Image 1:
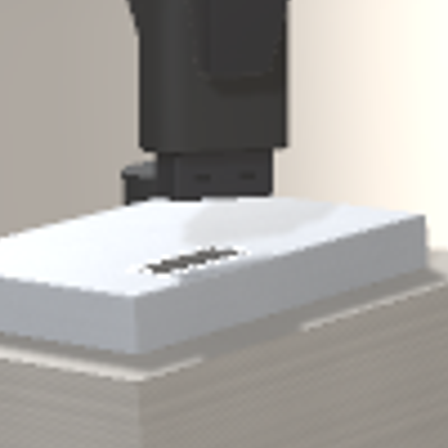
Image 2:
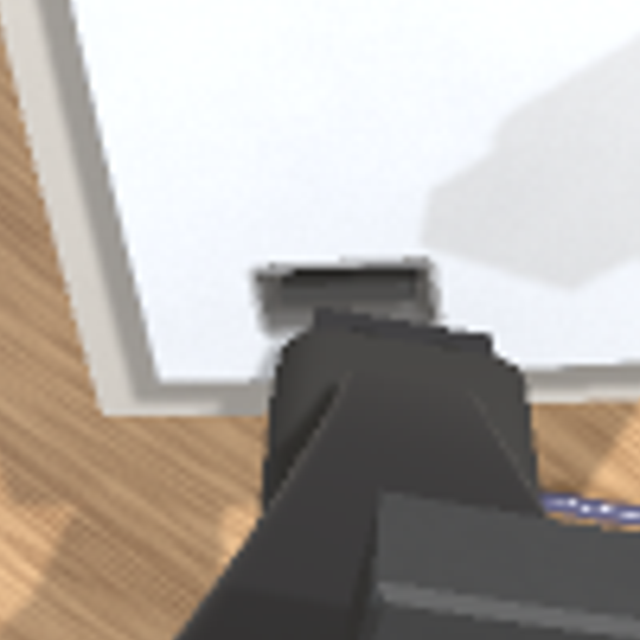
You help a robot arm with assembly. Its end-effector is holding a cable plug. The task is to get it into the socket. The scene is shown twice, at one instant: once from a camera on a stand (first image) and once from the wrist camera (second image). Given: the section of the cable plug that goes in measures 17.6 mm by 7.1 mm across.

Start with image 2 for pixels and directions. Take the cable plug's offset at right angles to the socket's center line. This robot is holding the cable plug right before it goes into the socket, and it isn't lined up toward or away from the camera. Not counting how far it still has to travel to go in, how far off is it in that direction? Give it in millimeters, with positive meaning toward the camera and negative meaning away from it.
+1.5 mm
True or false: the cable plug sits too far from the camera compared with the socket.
False
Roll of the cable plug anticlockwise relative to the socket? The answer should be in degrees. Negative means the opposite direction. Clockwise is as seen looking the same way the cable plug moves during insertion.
-18
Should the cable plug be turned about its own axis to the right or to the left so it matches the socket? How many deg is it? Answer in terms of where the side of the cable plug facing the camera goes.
Left, 18 deg
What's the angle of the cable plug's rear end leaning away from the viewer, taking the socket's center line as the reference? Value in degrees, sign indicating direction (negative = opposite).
-2
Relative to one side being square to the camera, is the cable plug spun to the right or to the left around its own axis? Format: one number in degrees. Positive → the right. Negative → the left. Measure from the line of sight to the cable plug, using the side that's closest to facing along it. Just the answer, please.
12
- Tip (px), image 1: (214, 197)
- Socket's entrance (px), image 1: (189, 260)
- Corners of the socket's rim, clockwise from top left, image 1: (131, 269), (212, 247), (246, 251), (166, 274)
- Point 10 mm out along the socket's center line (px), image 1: (185, 198)
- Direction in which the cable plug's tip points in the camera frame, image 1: [0.00, 1.00, 0.07]
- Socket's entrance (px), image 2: (345, 298)
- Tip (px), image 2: (398, 349)
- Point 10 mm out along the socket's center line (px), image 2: (333, 355)
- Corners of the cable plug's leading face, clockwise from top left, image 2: (315, 304), (493, 333), (477, 391), (303, 363)
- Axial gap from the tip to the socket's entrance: 9.1 mm
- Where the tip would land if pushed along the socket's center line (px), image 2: (406, 297)
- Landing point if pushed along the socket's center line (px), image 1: (218, 253)
